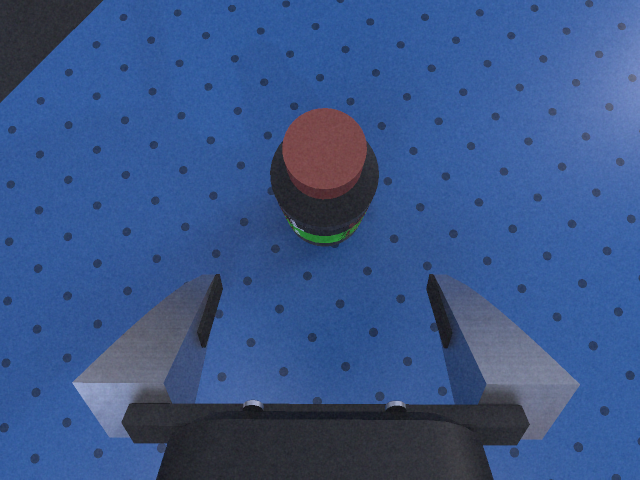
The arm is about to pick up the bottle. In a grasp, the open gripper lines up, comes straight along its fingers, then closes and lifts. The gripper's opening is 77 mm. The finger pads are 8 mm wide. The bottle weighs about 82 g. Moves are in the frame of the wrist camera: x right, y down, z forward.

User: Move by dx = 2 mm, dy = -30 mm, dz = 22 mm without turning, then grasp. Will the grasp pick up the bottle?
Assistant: Yes

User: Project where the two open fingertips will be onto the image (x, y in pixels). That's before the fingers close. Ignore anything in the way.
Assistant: [239, 207] and [417, 206]

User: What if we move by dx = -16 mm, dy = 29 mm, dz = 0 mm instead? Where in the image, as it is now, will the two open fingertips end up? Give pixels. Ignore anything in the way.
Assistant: [177, 358] and [383, 358]
